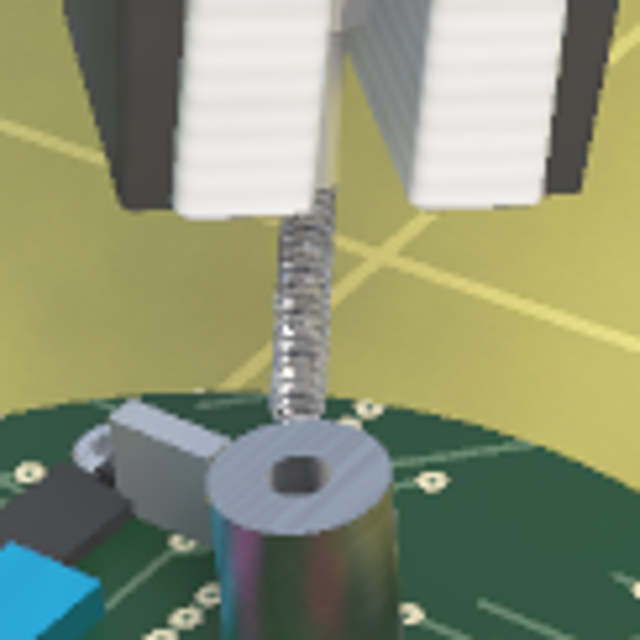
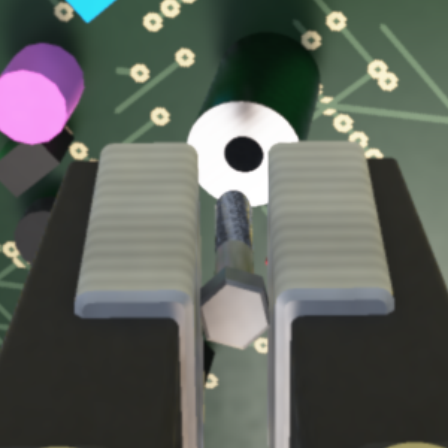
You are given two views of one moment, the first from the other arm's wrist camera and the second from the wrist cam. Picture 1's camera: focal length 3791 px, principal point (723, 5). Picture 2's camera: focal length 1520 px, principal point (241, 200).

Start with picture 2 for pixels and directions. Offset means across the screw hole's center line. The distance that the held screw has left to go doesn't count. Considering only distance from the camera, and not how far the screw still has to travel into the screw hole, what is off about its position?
It is too far from the camera
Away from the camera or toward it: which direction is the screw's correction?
Toward the camera.
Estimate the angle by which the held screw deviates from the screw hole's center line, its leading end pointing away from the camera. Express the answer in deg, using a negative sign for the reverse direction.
12
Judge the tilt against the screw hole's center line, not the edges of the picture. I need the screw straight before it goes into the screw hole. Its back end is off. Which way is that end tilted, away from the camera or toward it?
Toward the camera.
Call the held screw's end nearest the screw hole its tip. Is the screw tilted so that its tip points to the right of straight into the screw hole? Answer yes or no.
no
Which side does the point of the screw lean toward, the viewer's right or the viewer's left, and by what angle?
The viewer's left, 6°
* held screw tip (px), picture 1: (297, 410)
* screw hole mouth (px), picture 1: (299, 475)
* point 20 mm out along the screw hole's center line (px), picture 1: (270, 169)
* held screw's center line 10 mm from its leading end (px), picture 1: (306, 236)
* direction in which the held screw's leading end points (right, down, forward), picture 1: [-0.08, 0.94, 0.32]
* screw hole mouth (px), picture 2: (243, 154)
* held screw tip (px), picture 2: (233, 205)
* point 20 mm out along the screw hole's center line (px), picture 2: (204, 268)
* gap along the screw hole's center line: 0.006 m
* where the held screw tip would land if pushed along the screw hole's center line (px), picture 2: (243, 174)
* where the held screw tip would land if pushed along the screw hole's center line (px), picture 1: (305, 497)
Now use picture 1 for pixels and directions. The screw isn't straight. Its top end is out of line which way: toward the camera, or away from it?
away
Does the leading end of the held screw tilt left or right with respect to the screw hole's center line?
left
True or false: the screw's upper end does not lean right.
false
